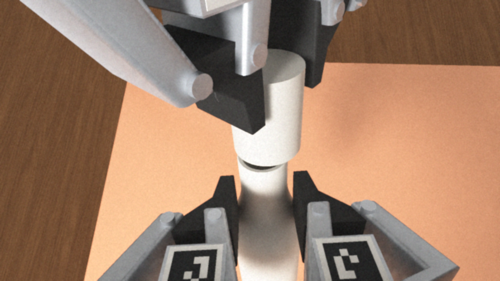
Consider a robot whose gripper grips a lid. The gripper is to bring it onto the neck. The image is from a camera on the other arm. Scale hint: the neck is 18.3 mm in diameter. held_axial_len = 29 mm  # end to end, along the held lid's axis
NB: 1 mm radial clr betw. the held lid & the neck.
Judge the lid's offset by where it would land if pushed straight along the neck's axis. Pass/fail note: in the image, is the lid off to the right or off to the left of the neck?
Off to the right
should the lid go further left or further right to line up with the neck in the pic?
further left
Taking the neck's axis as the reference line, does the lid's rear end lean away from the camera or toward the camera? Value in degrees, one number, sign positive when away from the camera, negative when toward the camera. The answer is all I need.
0
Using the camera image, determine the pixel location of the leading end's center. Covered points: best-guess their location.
[267, 143]
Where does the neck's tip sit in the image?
[262, 154]
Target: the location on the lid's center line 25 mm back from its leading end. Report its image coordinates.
[264, 77]
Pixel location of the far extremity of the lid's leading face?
[266, 123]
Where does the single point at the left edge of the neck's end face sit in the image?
[237, 156]
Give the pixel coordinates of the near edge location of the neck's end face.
[263, 173]
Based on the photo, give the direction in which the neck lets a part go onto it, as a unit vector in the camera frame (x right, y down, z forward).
[0.07, 0.76, 0.64]
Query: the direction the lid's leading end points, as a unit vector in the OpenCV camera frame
[0.07, 0.77, 0.64]
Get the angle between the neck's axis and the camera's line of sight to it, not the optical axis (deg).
47 degrees
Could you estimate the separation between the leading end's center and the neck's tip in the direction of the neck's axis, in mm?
5.3 mm
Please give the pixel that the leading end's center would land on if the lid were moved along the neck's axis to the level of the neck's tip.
[267, 154]
